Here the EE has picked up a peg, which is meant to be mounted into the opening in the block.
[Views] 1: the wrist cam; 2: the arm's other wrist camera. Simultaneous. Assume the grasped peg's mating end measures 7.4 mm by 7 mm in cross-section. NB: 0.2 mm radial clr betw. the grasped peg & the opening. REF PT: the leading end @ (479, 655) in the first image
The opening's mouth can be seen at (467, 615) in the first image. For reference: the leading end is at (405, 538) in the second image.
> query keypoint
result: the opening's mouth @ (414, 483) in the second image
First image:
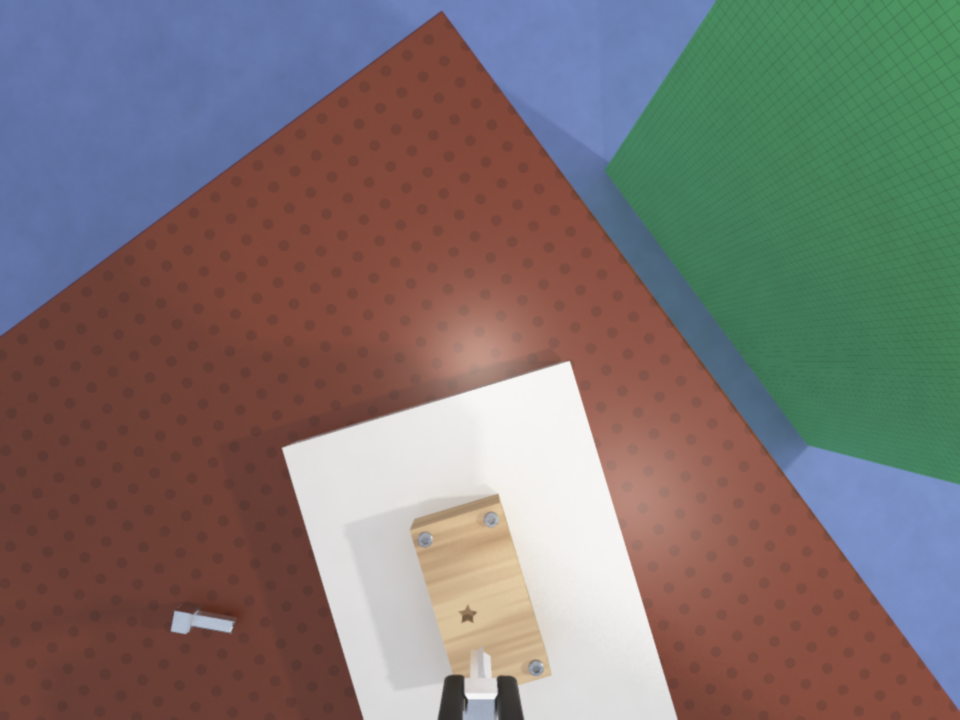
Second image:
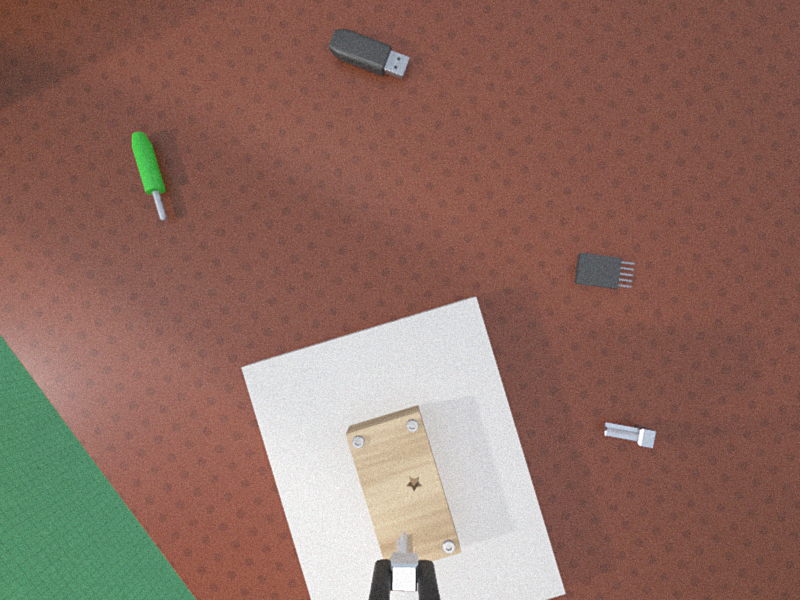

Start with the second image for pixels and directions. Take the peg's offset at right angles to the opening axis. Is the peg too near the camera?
No
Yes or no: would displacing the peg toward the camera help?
Yes
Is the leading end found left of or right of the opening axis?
left
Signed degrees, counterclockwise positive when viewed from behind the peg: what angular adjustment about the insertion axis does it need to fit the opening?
+18
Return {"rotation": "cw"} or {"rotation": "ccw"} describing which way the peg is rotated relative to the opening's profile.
{"rotation": "cw"}
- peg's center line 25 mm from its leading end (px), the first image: (480, 703)
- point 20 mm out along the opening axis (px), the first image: (466, 639)
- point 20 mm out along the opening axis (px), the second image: (415, 500)
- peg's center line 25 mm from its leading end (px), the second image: (404, 573)
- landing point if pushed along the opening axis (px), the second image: (404, 495)
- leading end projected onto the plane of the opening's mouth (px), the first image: (479, 600)
